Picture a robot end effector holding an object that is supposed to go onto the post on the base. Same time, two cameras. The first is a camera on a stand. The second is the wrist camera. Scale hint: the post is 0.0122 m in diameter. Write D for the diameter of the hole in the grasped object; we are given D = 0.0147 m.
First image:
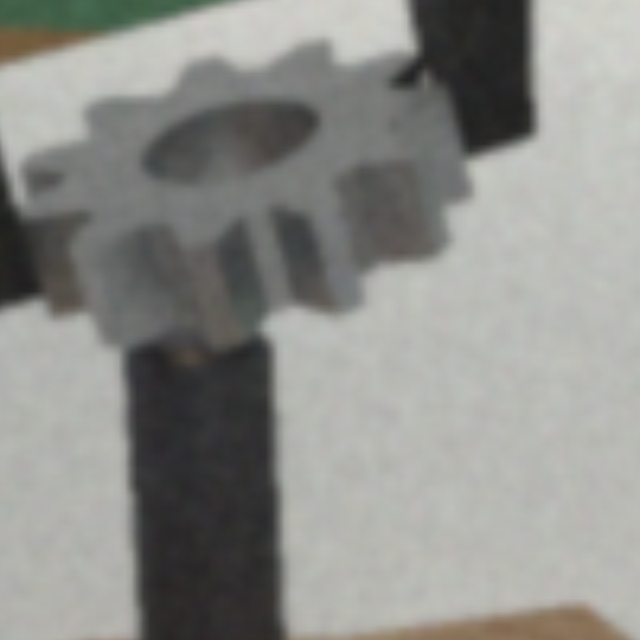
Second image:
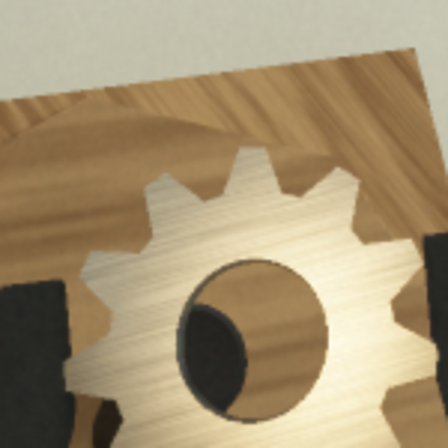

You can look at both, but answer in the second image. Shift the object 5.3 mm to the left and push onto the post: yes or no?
No. Swing the object's back end 12 degrees to the right and 13 degrees toward the top of the picture, pivoting on its bottom. Then make that move, and slide it straight on.
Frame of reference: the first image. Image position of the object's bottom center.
(258,239)
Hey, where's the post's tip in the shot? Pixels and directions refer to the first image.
(197,333)
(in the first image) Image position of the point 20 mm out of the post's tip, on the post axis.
(184,89)
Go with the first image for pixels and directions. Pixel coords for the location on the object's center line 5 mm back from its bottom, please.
(242,184)
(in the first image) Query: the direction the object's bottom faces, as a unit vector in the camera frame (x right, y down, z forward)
[0.18, 0.85, 0.50]
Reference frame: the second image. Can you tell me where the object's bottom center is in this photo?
(255,339)
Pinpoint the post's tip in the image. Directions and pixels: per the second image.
(191,360)
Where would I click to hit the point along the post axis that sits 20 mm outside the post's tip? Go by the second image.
(226,311)
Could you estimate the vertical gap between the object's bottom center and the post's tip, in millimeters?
7.4 mm
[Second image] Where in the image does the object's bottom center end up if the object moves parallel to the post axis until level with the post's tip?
(242,356)
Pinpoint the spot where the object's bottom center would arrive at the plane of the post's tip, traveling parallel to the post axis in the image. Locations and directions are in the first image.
(262,328)
